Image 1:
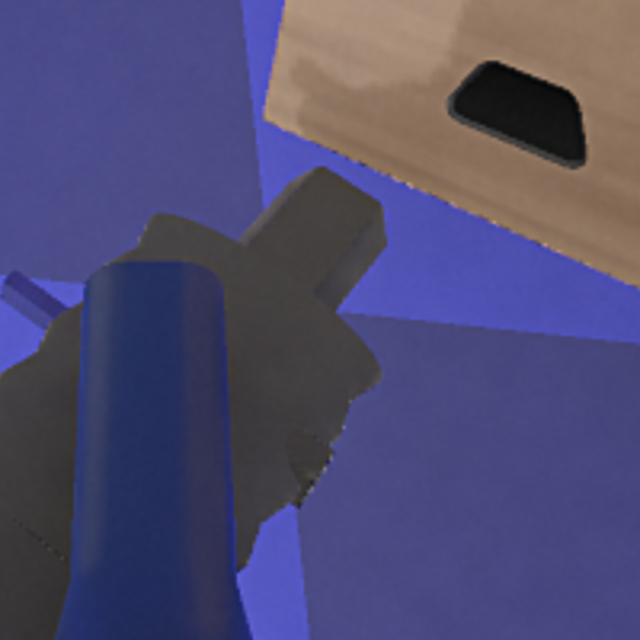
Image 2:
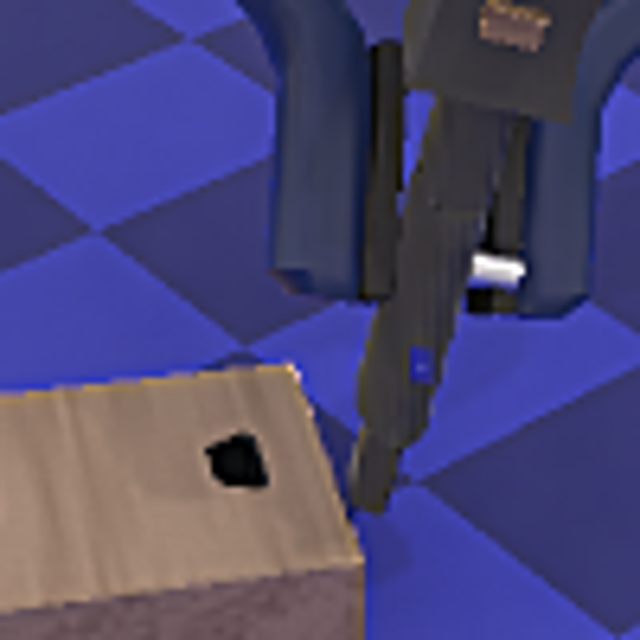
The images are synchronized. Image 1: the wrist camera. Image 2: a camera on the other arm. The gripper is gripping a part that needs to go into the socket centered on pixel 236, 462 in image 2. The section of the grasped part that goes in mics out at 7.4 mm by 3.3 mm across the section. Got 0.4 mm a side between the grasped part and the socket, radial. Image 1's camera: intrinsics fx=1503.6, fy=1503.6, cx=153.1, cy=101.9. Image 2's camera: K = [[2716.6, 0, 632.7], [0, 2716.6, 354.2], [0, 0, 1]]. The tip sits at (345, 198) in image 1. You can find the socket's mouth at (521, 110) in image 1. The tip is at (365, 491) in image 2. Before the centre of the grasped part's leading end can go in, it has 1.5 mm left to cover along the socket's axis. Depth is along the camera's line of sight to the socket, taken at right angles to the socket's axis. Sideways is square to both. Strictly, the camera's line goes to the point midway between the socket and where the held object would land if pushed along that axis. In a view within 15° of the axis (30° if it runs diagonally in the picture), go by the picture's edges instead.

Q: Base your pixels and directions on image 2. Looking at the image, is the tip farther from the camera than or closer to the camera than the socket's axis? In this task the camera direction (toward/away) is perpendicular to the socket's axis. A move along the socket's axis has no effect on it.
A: closer

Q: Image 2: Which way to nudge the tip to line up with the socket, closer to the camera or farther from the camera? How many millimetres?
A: 6.6 mm farther

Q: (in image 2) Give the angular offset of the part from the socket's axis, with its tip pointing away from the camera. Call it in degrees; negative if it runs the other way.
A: -3

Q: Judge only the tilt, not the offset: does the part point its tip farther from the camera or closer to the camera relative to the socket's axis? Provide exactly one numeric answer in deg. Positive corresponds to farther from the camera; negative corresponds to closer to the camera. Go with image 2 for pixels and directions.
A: -3

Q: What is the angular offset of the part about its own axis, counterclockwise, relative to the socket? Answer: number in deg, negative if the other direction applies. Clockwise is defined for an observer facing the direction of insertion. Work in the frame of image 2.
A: -13

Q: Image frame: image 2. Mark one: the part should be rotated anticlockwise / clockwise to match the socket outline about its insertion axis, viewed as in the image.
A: anticlockwise

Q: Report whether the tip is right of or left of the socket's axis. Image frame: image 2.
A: right

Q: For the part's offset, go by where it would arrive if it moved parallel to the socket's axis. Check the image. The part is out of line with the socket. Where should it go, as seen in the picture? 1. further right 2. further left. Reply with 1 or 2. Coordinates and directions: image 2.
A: 2

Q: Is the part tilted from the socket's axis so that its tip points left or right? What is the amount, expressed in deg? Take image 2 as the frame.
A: 12 degrees left

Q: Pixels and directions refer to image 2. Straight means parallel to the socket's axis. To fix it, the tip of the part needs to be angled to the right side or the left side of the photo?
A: It needs to be angled to the right side.
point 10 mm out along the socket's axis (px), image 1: (450, 179)
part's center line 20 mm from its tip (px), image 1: (167, 411)
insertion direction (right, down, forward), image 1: [0.56, -0.36, 0.75]
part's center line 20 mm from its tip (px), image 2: (420, 298)
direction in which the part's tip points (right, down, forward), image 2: [-0.28, 0.84, 0.47]
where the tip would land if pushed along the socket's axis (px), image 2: (365, 505)
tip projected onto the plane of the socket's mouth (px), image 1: (356, 189)

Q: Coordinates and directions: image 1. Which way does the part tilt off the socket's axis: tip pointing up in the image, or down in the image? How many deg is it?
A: 6 degrees up

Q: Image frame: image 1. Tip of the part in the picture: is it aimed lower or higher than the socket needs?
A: higher
